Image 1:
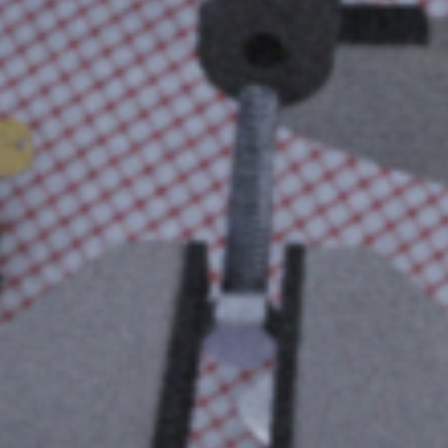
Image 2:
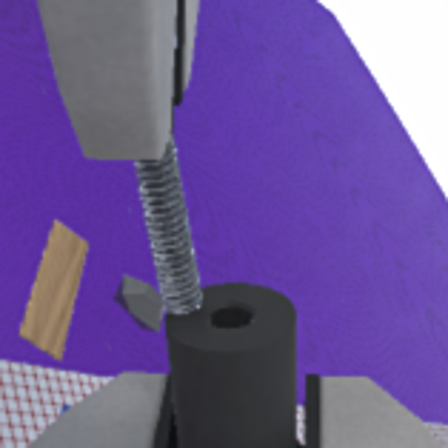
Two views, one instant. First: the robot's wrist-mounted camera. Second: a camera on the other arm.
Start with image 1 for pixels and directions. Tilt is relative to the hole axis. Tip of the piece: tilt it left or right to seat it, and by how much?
Right by 5°
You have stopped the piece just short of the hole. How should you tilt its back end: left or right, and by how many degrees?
Left, 5°
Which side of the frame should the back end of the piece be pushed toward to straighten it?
Left
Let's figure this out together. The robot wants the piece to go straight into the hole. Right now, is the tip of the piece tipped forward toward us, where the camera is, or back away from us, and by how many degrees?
Forward toward us, 4 degrees.
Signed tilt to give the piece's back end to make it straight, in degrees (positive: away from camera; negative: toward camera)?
-4°
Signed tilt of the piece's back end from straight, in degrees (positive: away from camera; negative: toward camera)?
+4°
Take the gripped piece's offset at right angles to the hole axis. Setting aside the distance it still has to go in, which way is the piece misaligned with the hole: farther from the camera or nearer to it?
Farther
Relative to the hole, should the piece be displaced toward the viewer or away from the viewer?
Toward the viewer
